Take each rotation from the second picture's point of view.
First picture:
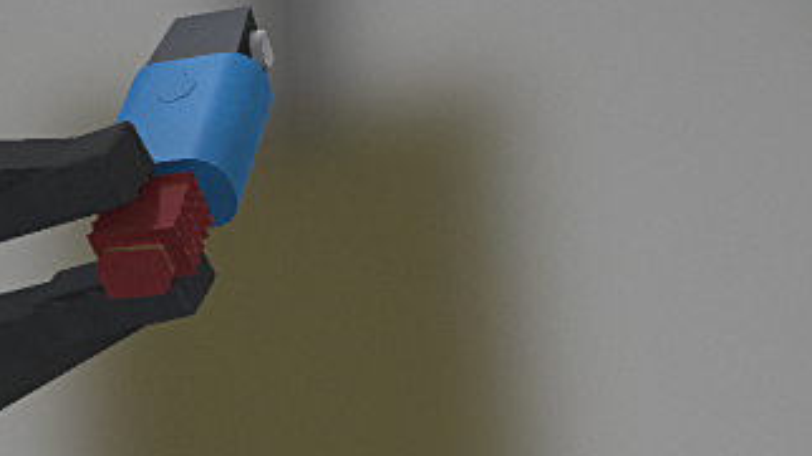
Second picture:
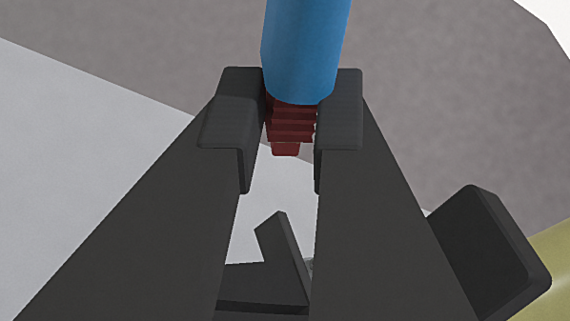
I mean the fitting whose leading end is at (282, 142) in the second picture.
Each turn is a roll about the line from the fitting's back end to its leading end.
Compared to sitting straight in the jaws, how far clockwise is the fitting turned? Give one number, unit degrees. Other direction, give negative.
-12
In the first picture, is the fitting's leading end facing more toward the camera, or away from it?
Toward
